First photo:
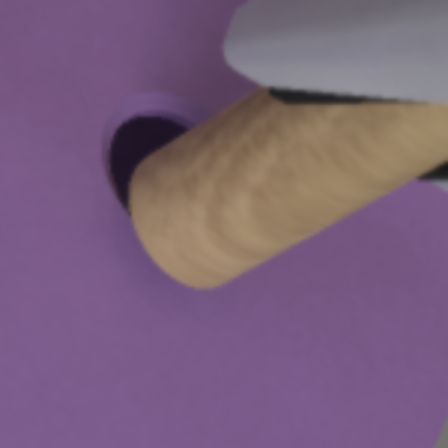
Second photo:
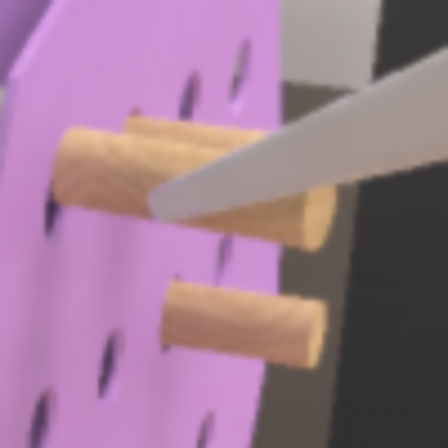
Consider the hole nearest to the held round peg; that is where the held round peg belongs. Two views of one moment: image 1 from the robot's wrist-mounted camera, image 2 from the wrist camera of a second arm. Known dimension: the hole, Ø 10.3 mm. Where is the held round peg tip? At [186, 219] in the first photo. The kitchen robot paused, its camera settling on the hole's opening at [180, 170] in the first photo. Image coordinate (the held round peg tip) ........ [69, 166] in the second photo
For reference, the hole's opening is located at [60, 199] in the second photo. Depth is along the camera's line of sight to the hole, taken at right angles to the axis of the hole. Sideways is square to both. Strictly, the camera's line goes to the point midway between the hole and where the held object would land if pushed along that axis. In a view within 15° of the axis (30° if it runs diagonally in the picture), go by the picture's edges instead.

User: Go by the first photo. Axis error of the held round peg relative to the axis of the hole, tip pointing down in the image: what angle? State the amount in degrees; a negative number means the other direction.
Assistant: -7.8
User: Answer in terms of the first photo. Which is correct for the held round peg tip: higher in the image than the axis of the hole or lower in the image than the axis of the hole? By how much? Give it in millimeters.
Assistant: 2.8 mm lower
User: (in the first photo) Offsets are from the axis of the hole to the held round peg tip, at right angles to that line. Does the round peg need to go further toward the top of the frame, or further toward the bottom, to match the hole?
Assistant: Further toward the top
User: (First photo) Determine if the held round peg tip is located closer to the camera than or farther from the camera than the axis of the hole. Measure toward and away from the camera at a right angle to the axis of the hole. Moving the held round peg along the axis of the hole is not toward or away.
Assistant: Closer
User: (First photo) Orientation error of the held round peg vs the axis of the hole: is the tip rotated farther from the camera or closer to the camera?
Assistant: Closer
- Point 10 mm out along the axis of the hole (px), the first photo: [259, 100]
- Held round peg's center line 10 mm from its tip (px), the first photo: [287, 160]
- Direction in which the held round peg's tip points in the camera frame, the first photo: [-0.68, 0.40, 0.61]
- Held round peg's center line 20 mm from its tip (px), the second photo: [214, 190]
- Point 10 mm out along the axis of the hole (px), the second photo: [135, 209]
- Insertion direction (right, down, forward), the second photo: [-0.93, -0.18, 0.33]
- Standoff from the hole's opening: 1.0 mm
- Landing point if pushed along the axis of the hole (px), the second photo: [62, 165]
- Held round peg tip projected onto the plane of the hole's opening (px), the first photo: [179, 226]
